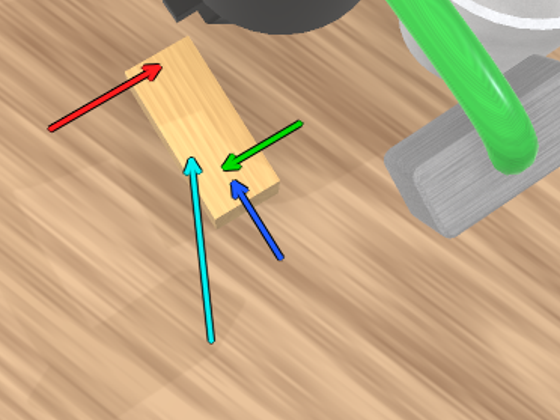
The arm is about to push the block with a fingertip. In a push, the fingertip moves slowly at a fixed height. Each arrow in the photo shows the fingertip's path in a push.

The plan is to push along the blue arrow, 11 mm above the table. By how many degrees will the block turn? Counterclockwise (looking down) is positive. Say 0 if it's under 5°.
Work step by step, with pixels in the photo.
The push goes from [280, 257] to [234, 183].
In the photo, it goes mostly up.
The center of mass is at [202, 133].
The push's line passes through the center of mass.
Pushing up, through the center of mass, slides it with almost no turn.
Answer: 0
